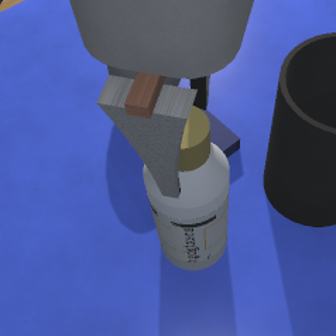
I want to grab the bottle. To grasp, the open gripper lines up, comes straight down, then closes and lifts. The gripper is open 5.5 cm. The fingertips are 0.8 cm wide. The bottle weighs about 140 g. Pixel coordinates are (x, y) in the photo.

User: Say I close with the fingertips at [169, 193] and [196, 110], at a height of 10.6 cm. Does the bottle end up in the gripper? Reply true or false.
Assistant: true
